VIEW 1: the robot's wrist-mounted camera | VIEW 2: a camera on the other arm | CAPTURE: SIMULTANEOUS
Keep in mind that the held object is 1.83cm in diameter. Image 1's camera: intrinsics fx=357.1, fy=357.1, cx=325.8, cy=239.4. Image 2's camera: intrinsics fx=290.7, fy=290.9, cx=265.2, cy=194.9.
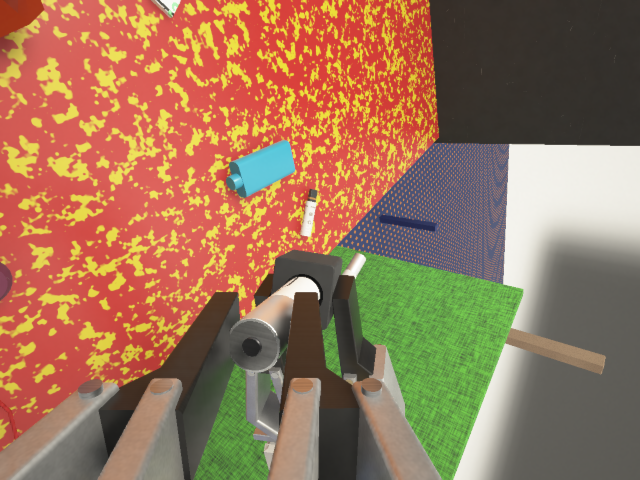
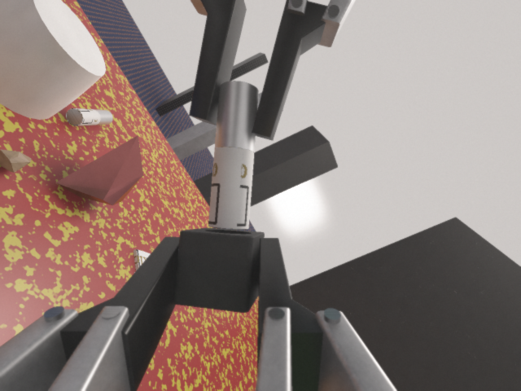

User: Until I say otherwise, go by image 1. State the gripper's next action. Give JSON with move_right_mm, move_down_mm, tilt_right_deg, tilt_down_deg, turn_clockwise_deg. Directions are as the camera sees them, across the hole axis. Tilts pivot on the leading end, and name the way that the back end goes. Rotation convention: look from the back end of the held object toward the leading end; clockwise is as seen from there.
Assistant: {"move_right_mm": 0.0, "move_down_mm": 0.3, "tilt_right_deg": 0, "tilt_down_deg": 0, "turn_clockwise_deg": 0}
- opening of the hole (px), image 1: x=302, y=294
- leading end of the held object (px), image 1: x=301, y=294
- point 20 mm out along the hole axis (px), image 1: x=291, y=305
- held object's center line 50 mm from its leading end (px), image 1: x=268, y=329
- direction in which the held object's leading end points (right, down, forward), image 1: [0.17, -0.10, 0.98]
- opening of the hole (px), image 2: x=228, y=231
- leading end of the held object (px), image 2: x=228, y=228
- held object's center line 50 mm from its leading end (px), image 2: x=236, y=120
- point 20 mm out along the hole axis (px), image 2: x=231, y=187
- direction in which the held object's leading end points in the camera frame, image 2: [-0.07, 1.00, -0.06]
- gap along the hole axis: 0.16 cm
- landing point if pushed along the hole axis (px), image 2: x=228, y=231
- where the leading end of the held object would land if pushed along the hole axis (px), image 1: x=302, y=294
